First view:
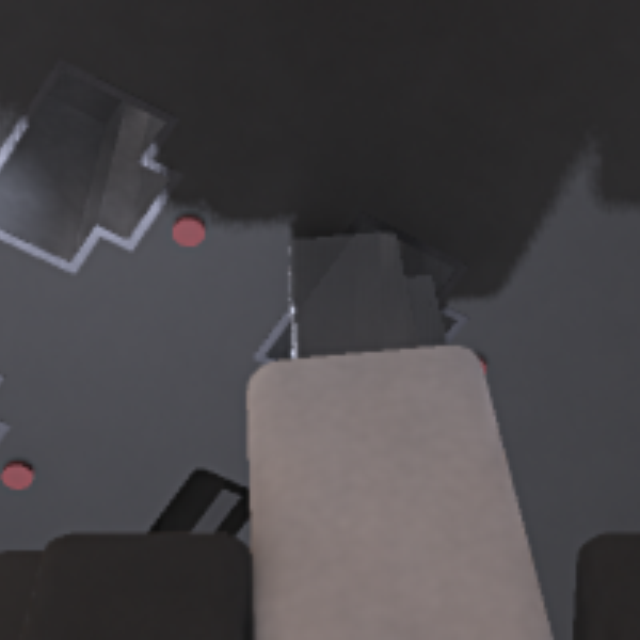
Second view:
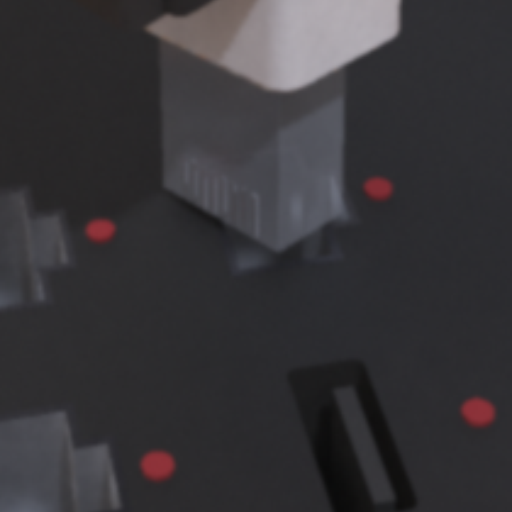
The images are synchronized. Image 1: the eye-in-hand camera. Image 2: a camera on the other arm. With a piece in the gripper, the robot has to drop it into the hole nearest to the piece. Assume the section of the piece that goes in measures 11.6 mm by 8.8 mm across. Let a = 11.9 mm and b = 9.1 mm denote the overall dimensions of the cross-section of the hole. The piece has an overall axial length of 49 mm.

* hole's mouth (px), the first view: (360, 312)
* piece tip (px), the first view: (343, 314)
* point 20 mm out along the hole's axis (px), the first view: (363, 582)
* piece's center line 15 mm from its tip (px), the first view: (366, 489)
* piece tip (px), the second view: (251, 202)
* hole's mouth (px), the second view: (266, 208)
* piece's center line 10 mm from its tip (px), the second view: (250, 85)
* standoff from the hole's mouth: 0.0008 m
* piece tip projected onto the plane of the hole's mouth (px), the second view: (251, 211)
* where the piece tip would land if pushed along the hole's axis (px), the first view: (343, 305)

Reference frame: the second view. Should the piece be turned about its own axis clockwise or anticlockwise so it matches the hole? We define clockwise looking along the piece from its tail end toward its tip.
clockwise

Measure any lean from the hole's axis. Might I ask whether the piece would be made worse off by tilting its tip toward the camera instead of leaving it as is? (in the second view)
Yes

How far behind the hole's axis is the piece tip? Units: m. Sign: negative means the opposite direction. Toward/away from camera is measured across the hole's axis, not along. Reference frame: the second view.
-0.0003

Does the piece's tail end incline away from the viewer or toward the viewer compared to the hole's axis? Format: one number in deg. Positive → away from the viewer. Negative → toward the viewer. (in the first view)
-4

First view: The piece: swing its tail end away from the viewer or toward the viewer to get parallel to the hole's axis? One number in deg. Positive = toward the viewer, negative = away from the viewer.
-4

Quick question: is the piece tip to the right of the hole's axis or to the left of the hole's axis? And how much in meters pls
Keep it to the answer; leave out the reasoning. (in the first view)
0.0010 m left

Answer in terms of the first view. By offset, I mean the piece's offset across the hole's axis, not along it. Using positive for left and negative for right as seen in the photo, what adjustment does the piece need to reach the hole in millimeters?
-1.0 mm
